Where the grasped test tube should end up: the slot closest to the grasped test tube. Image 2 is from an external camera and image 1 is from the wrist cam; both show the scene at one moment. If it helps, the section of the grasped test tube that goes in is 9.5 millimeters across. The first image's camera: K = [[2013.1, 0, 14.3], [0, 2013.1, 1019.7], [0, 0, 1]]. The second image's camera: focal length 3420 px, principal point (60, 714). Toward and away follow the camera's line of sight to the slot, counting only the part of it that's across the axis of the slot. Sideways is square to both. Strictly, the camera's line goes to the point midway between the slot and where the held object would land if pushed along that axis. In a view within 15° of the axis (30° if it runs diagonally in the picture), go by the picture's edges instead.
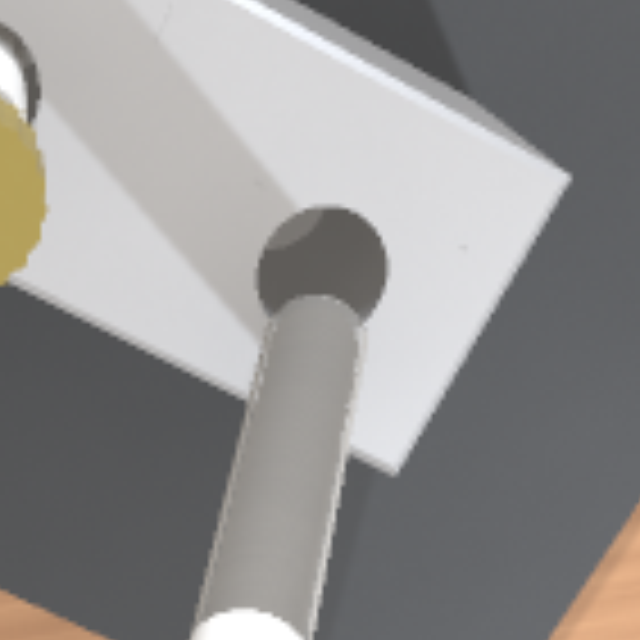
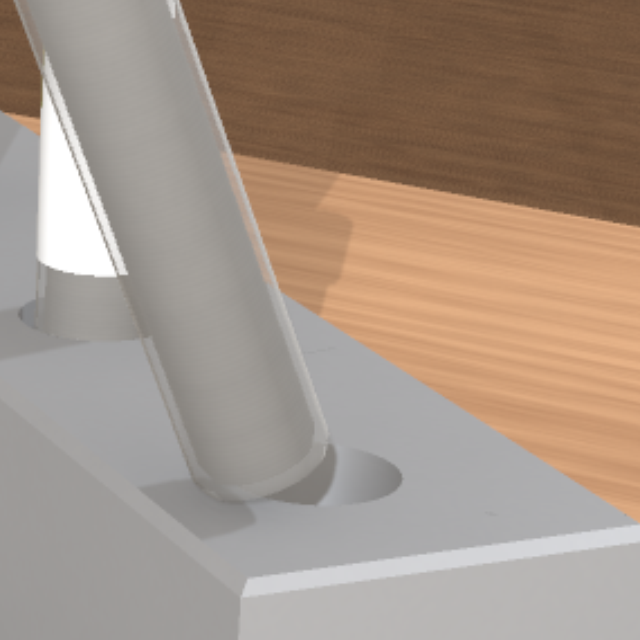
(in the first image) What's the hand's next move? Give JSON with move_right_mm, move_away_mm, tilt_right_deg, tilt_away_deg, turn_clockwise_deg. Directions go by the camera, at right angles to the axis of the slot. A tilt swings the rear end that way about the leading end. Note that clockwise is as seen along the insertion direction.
{"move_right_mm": 3.0, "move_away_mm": -4.1, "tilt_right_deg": 20, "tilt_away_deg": -9, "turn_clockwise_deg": 0}
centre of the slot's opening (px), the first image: (322, 274)
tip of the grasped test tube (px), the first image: (316, 336)
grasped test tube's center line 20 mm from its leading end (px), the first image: (289, 464)
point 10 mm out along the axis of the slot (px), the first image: (336, 300)
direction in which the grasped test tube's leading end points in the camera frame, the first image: [0.21, -0.76, 0.62]
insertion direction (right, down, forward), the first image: [0.00, -0.53, 0.84]
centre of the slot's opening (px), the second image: (312, 473)
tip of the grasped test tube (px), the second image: (264, 466)
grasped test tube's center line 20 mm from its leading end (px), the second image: (167, 197)
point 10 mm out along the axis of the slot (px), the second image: (322, 330)
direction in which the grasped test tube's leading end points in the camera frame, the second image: [0.33, 0.81, 0.48]
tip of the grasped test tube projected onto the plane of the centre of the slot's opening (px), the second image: (262, 491)
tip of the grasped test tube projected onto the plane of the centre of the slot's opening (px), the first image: (314, 332)
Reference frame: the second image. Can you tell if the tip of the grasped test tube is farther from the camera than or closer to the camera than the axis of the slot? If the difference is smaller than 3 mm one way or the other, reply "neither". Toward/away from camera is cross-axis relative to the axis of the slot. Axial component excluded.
closer
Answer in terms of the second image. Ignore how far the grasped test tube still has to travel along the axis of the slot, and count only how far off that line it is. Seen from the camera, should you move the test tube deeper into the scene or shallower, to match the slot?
Deeper
